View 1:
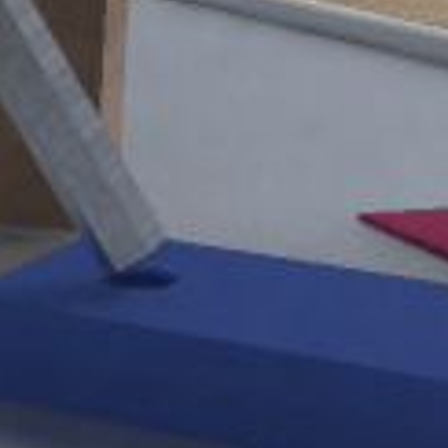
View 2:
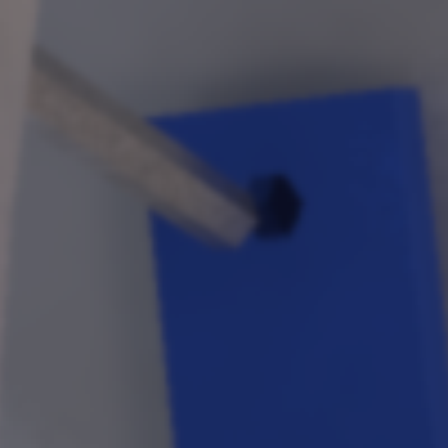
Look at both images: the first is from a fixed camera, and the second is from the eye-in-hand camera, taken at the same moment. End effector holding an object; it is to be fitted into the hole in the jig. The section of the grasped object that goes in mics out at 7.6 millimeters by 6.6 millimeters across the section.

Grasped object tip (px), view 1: (137, 258)
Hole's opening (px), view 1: (137, 277)
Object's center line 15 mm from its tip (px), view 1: (62, 130)
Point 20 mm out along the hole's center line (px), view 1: (148, 82)
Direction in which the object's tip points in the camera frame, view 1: [0.51, 0.81, 0.29]
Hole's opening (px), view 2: (268, 206)
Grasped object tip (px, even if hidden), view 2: (234, 222)
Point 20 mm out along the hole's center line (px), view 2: (196, 222)
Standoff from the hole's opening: 2.9 mm
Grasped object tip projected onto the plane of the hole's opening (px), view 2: (243, 220)
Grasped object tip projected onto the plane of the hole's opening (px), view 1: (135, 286)
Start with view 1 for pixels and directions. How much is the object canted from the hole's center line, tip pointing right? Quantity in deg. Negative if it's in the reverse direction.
+33
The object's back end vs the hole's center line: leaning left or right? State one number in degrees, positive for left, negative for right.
+33
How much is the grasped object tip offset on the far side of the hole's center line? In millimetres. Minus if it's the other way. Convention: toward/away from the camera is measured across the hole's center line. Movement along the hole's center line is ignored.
-3.6
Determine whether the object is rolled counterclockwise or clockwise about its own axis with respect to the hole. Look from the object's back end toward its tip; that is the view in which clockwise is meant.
Clockwise
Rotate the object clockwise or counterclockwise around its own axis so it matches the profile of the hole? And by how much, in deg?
7 deg counterclockwise
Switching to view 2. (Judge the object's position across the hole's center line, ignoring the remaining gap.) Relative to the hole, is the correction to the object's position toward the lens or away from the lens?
Toward the lens
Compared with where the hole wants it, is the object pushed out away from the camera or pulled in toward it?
Pushed out
